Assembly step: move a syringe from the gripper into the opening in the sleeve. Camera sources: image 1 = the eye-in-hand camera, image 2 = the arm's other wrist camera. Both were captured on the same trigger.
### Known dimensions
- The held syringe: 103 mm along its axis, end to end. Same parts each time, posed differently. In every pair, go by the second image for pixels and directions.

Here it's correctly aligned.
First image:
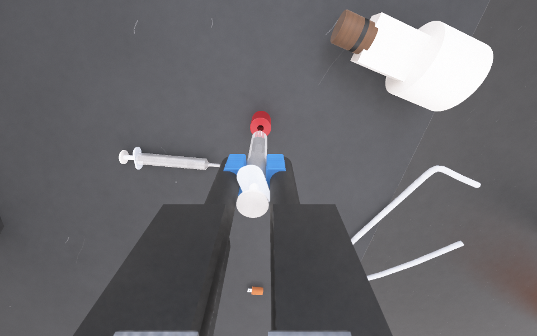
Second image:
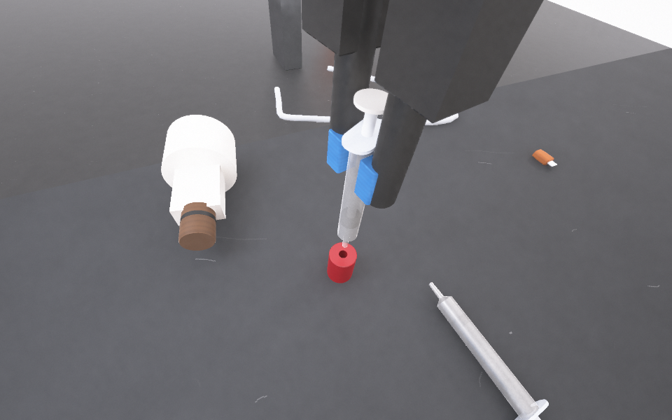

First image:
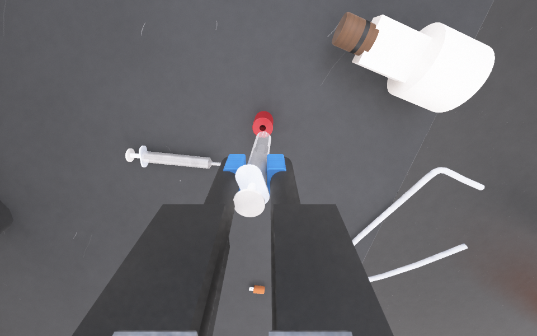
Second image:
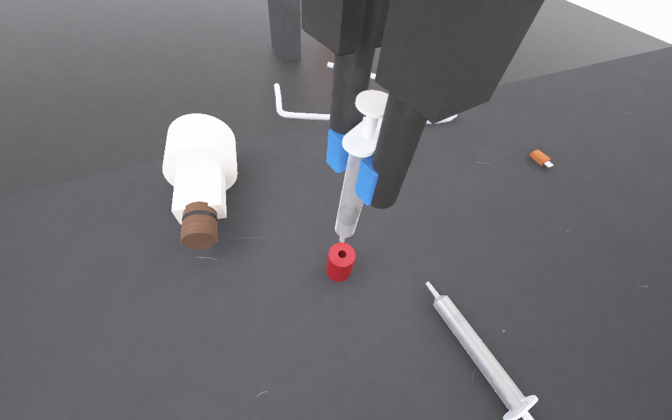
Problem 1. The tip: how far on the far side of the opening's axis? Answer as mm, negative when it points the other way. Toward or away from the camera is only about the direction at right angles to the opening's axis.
+2
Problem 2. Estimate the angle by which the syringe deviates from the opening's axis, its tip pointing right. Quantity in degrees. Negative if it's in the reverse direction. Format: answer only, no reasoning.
-1
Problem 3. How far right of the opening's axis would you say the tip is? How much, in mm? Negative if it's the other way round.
-2
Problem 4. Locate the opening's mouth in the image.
(342, 254)
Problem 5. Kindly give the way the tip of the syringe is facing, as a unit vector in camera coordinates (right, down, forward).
[-0.10, 0.57, 0.81]

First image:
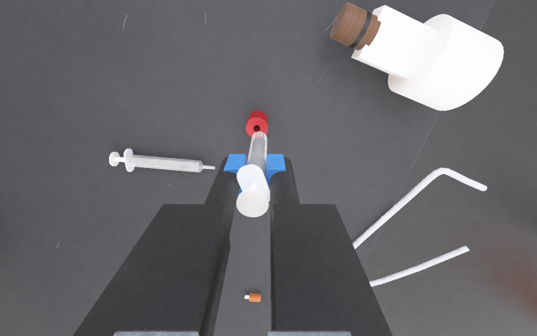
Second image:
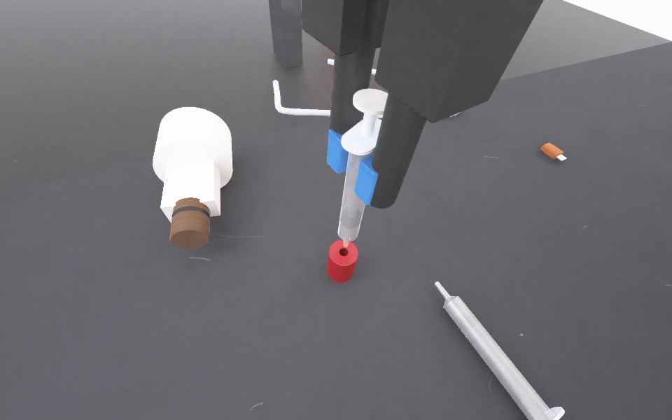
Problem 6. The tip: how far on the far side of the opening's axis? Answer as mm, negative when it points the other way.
+4
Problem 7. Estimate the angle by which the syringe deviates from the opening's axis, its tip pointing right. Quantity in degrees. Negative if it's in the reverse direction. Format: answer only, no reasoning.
0
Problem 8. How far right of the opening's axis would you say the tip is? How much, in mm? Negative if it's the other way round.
0
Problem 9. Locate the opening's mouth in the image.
(343, 252)
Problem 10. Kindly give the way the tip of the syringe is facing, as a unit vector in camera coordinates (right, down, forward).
[-0.07, 0.61, 0.79]

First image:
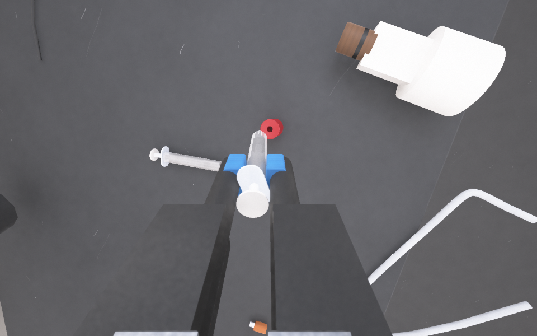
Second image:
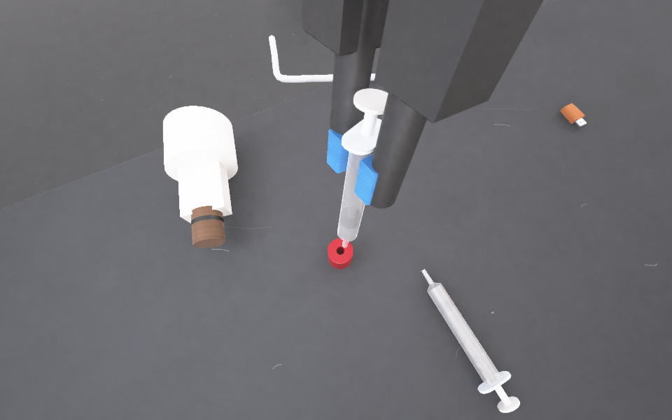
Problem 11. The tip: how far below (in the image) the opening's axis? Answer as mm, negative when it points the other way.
+2
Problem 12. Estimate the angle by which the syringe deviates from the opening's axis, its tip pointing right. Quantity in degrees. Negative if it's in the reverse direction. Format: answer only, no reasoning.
-5
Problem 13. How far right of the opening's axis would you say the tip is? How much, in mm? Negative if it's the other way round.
+3
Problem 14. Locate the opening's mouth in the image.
(340, 250)
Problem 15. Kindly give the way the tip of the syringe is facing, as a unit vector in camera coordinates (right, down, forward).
[-0.08, 0.62, 0.78]

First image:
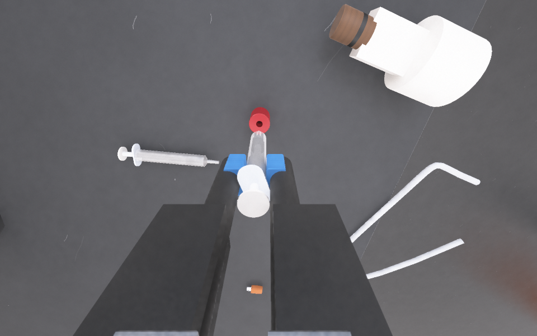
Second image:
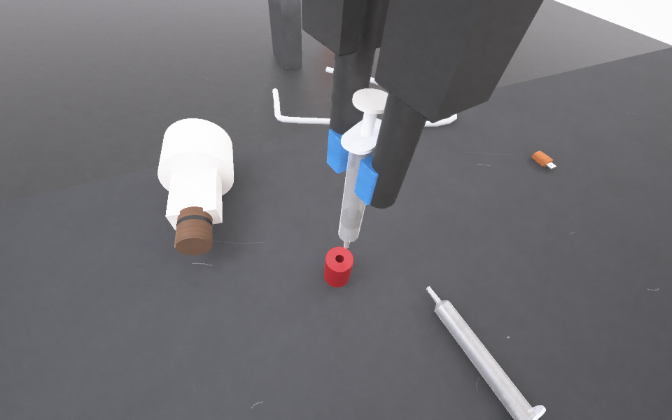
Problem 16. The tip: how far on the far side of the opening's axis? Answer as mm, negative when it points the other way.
+3
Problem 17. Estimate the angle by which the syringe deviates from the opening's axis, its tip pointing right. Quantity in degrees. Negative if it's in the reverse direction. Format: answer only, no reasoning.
+1
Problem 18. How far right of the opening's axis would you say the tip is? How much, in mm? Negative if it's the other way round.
+3
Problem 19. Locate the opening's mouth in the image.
(339, 258)
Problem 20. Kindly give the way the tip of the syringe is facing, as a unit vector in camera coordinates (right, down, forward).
[-0.07, 0.62, 0.78]
